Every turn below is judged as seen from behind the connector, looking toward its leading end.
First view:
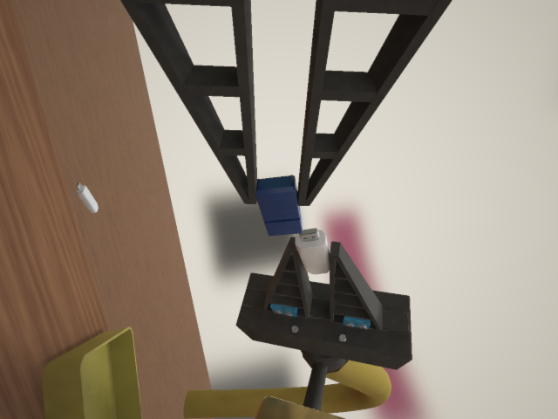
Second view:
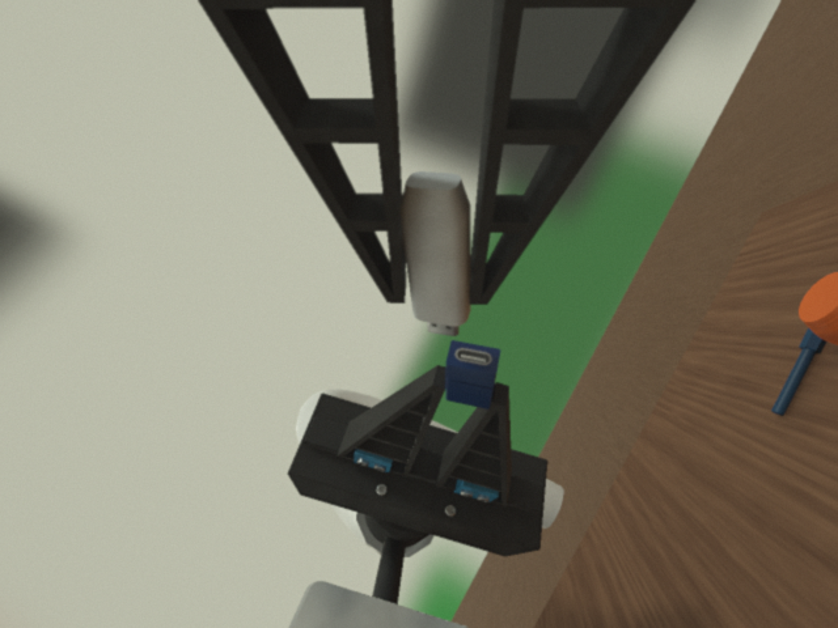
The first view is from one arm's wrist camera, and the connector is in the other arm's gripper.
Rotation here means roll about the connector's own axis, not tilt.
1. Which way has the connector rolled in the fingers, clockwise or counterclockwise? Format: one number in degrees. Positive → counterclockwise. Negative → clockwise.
-14
